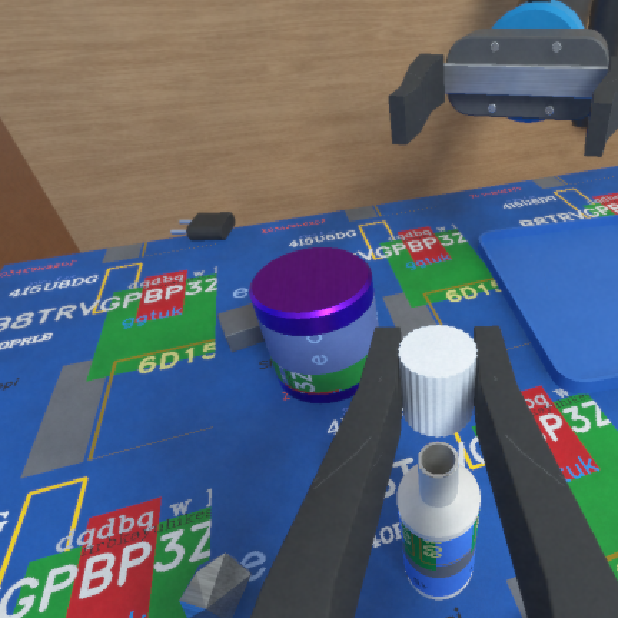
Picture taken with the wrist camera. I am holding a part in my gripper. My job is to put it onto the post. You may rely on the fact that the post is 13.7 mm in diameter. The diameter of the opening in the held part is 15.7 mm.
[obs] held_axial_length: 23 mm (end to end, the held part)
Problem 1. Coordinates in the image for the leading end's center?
(437, 408)
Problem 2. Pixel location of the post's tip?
(438, 458)
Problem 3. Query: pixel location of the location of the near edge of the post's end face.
(438, 478)
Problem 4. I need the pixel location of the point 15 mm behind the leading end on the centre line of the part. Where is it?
(437, 371)
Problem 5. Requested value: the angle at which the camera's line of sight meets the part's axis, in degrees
41
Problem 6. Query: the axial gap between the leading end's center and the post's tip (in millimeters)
25.5
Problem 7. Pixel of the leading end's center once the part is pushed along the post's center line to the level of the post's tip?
(438, 458)
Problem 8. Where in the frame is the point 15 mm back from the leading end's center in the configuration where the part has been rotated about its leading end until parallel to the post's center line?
(437, 372)
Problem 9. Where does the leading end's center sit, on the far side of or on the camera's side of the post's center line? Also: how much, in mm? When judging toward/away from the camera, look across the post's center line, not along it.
0.3 mm to the far side
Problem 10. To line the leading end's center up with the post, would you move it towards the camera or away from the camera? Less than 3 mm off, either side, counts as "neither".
neither
